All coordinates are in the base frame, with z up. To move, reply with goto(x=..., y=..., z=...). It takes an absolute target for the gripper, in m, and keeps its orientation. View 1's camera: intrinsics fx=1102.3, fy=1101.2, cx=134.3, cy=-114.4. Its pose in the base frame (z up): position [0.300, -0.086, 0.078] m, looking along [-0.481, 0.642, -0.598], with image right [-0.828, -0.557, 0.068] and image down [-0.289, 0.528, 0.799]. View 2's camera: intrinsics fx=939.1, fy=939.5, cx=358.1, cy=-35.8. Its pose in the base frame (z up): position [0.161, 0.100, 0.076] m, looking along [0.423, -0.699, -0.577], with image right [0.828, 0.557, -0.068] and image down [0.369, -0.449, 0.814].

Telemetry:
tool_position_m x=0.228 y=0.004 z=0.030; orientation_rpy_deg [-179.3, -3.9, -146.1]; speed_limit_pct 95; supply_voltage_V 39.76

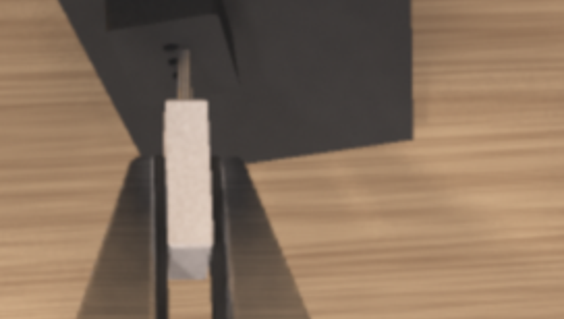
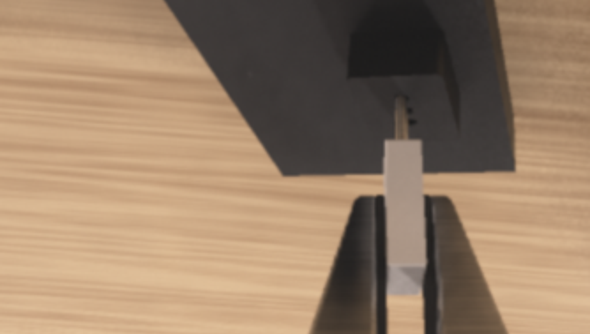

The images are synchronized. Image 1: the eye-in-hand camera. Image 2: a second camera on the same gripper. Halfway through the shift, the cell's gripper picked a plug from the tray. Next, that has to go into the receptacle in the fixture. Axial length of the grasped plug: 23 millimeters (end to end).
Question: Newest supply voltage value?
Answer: 39.76 V
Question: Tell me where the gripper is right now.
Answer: x=0.228 y=0.004 z=0.030
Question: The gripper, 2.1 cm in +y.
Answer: goto(x=0.228, y=0.025, z=0.030)
